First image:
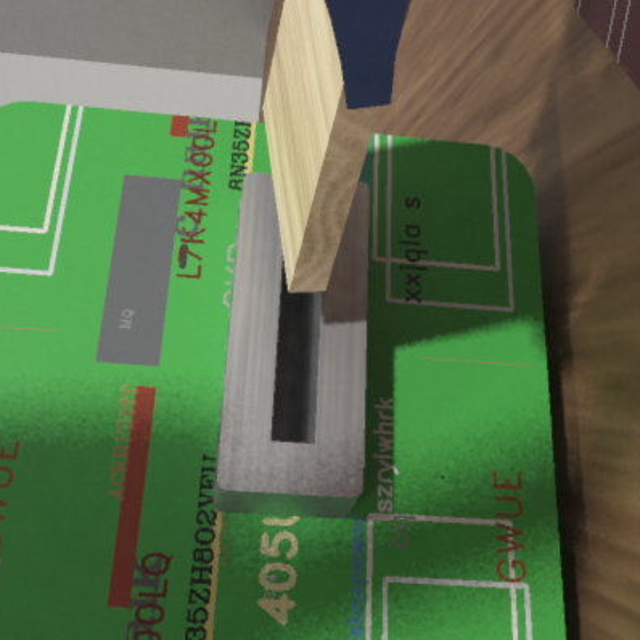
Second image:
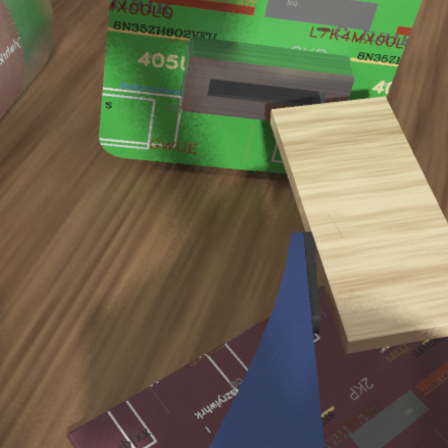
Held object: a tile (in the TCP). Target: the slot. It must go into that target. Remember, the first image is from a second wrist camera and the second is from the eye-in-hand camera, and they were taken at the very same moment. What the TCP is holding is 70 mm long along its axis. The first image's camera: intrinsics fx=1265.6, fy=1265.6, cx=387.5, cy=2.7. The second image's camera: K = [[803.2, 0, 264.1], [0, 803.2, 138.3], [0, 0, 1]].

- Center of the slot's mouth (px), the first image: [299, 322]
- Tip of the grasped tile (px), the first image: [292, 194]
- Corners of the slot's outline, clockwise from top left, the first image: [285, 214], [324, 217], [315, 444], [270, 441]
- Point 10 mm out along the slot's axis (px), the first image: [307, 291]
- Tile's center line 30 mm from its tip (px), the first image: [328, 45]
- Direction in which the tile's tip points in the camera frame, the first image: [-0.20, 0.71, 0.68]
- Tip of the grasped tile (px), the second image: [328, 109]
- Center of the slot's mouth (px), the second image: [267, 94]
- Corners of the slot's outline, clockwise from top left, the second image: [210, 78], [327, 92], [322, 108], [207, 95]
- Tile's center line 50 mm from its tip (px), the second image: [388, 257]
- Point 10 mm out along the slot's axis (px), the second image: [270, 117]
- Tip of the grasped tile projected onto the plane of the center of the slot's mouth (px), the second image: [324, 92]
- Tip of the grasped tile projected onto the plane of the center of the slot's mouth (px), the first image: [286, 218]
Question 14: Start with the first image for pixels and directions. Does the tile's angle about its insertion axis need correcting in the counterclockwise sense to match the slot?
No.
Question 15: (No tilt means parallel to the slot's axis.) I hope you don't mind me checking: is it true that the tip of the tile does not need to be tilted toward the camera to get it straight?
Yes
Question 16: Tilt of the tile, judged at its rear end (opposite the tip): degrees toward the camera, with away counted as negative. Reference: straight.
-9.3°
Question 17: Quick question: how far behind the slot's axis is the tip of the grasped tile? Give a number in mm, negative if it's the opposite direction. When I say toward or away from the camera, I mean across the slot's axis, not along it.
14.8
